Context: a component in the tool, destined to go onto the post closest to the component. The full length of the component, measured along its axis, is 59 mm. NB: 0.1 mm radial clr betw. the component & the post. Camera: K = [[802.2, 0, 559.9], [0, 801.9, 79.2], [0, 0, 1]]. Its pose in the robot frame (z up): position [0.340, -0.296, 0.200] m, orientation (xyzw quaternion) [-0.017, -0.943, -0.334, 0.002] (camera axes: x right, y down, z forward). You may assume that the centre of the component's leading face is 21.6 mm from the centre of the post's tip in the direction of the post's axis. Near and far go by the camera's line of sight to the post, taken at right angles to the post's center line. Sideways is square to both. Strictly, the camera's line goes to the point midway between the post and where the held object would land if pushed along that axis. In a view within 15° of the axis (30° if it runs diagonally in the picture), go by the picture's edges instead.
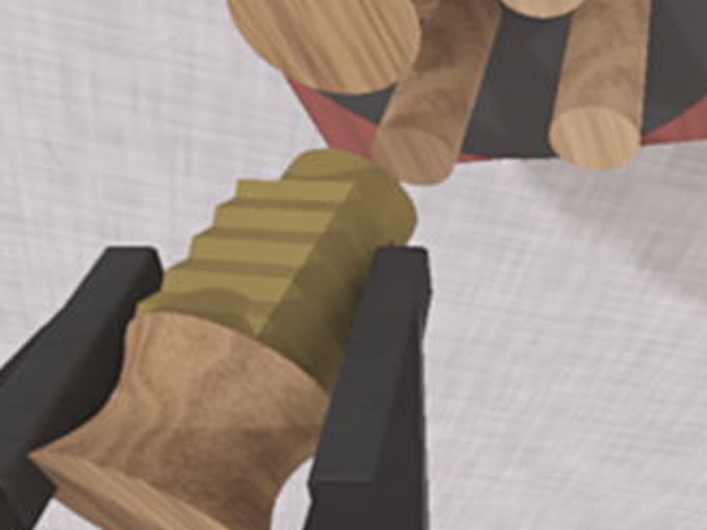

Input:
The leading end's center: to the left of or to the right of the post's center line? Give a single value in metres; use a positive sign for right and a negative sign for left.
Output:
-0.0079
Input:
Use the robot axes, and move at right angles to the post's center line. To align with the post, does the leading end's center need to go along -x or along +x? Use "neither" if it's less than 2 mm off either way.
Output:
-x
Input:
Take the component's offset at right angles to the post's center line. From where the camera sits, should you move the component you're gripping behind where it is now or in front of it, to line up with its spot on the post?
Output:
Behind
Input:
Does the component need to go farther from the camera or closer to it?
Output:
Farther from the camera, by 9.4 mm.
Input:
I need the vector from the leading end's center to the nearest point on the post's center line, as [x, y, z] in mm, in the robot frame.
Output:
[-3.4, 11.8, 0.1]
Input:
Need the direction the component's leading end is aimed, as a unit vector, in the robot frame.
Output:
[-0.29, -0.03, -0.96]
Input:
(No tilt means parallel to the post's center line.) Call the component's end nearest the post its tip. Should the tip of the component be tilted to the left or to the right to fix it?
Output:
The tip should be tilted to the left.
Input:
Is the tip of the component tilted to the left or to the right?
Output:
The tip is tilted to the right.
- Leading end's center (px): (353, 197)
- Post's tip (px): (412, 158)
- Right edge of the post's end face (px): (452, 172)
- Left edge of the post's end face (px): (372, 143)
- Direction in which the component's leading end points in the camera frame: [0.28, -0.63, 0.73]
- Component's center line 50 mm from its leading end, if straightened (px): (238, 472)
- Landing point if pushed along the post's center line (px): (387, 117)
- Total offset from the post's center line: 0.0123 m
